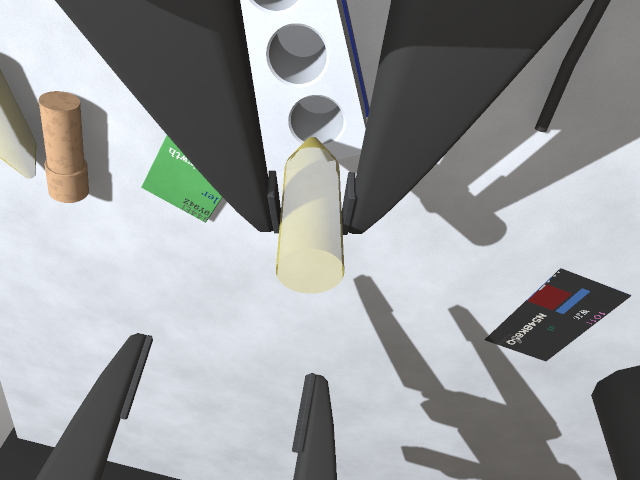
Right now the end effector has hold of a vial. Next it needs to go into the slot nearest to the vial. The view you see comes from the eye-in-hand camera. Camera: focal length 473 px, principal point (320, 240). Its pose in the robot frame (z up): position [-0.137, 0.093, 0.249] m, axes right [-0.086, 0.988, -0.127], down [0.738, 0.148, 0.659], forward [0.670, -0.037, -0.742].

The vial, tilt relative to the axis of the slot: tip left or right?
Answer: left
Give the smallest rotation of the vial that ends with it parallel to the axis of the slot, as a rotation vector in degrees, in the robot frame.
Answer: [2, -5, 1]
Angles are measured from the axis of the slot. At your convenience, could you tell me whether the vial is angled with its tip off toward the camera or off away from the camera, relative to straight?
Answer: Toward
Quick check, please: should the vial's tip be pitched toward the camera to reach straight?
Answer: No
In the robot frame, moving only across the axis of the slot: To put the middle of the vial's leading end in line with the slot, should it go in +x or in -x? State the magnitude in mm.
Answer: 6.6 mm -x
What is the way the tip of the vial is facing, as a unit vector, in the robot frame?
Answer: [-0.06, -0.13, -0.99]
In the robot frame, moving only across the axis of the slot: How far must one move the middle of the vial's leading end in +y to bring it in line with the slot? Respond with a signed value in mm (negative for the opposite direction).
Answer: 1.1
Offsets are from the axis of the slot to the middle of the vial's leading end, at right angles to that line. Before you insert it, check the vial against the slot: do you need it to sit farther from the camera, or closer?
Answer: Closer
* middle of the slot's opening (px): (317, 122)
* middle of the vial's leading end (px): (312, 142)
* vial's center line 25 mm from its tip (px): (312, 177)
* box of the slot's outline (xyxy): [290, 97, 343, 146]
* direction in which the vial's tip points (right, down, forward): [0.00, -0.71, 0.70]
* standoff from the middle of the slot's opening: 5.8 mm
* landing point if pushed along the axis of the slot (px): (313, 135)
